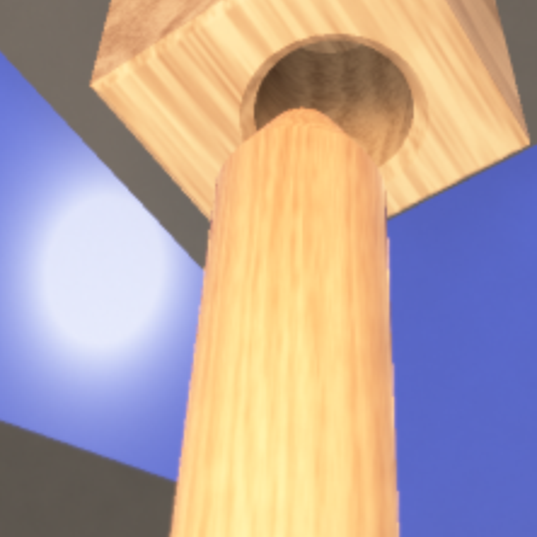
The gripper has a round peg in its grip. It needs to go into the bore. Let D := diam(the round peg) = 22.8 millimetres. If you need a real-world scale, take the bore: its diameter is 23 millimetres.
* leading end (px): (302, 139)
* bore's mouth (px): (334, 121)
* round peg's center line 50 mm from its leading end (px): (291, 402)
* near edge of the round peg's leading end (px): (302, 108)
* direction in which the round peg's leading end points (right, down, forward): [0.02, -0.74, 0.67]
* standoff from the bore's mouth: 3.2 mm
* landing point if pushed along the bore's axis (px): (302, 126)
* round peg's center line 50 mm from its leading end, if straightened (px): (302, 393)
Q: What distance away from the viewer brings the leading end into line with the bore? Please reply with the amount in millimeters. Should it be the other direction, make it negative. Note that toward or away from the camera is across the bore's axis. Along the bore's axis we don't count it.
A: -0.8
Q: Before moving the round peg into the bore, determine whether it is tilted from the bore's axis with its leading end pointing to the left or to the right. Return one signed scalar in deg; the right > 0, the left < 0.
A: 1
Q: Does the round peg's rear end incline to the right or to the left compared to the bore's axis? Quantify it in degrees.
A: left, 1 deg
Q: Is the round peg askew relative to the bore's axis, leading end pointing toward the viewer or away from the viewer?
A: toward
